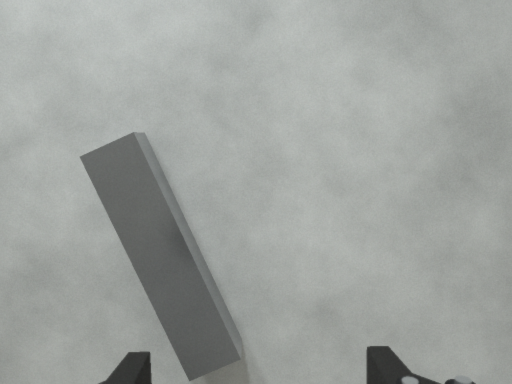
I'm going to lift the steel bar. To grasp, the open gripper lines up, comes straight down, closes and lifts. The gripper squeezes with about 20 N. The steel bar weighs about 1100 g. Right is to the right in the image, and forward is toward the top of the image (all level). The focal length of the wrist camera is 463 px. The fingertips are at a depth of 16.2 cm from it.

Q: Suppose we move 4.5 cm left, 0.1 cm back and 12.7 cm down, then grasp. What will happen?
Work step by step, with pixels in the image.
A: Open fingertips: [124, 278] and [245, 275]
Their height above the table: 0.9 cm
Way in: clear.
The fingers overlap it by 1.9 cm from their tips.
Width at the pads: 4.5 cm
Once gripped, the pads press on it about 20° from head-on.
Weight: about 1100 g
Center of mass: [166, 254], 1.7 cm horizontally from the middle of where it's gripped
That's more twist than the pads can resist.
Answer: It swings in the fingers, since they grip too far from its center of mass.

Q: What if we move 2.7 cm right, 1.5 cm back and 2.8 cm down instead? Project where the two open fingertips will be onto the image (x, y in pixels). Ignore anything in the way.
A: [234, 382] and [415, 378]

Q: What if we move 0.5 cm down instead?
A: [154, 375] and [363, 370]

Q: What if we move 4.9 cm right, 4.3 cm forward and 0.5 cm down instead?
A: [292, 257] and [506, 252]

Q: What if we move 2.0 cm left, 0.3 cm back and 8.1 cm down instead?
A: [148, 308] and [291, 304]

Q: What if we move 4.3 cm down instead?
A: [173, 331] and [342, 327]

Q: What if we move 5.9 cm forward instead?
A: [147, 217] and [371, 212]

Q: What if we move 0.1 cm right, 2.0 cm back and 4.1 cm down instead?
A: [176, 377] and [346, 373]
